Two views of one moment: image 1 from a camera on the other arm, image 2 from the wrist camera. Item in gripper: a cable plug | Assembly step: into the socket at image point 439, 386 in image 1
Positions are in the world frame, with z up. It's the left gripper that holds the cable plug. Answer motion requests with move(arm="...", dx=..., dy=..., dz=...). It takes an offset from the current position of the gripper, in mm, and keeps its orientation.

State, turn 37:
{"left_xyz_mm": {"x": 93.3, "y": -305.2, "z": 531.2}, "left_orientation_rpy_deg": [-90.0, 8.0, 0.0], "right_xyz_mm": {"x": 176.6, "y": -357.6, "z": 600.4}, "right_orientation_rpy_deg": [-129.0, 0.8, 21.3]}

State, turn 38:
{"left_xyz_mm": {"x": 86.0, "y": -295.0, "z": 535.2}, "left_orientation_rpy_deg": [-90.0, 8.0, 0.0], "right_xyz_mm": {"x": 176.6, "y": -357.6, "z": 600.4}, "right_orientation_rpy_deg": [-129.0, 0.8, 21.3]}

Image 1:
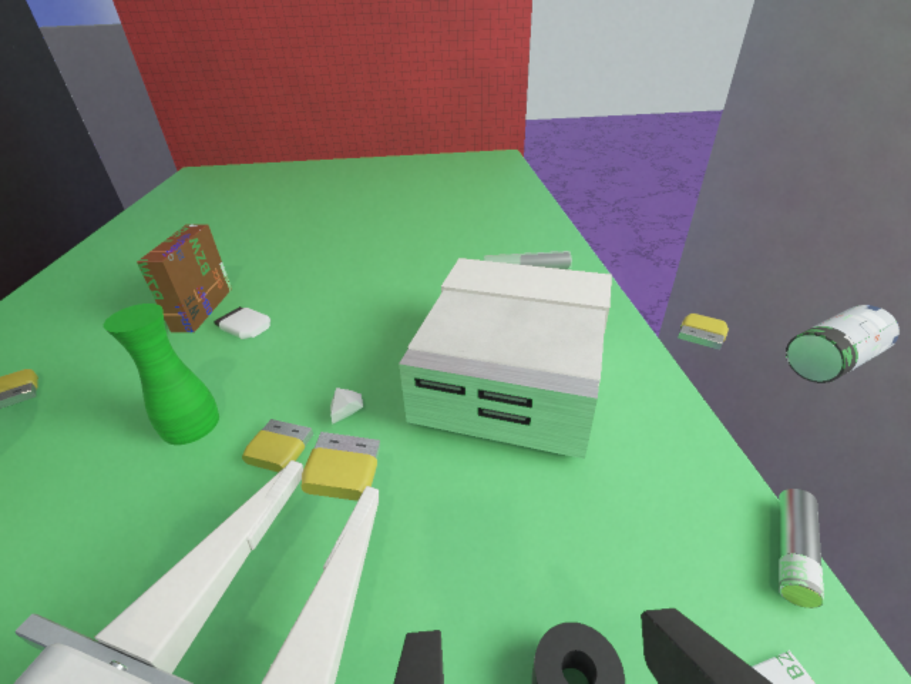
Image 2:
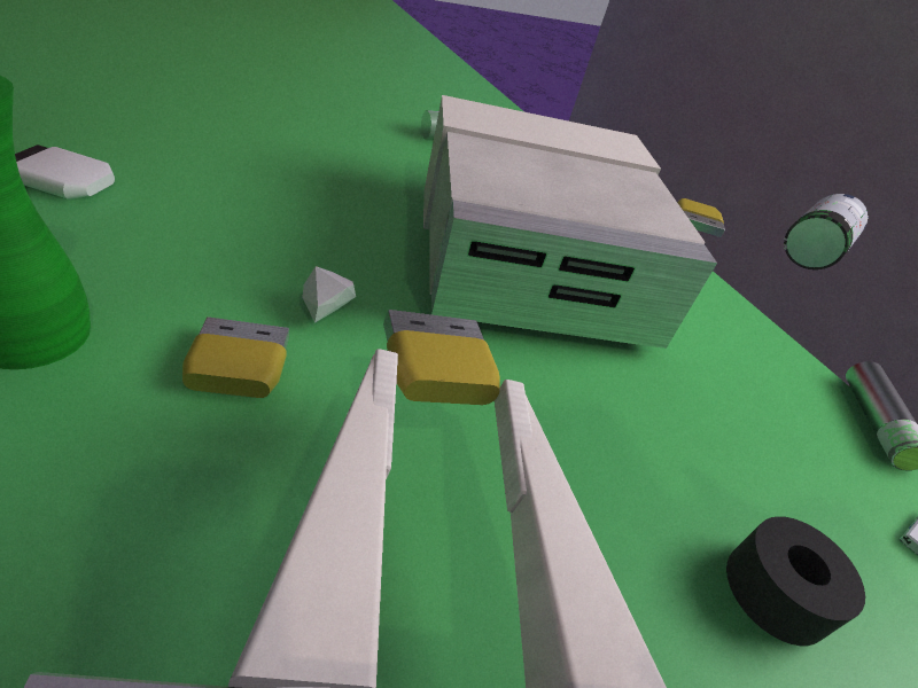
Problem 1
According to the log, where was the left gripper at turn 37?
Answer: {"x": 93.3, "y": -305.2, "z": 531.2}

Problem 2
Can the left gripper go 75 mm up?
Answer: move(arm="left", dx=0.0, dy=0.0, dz=75.0)
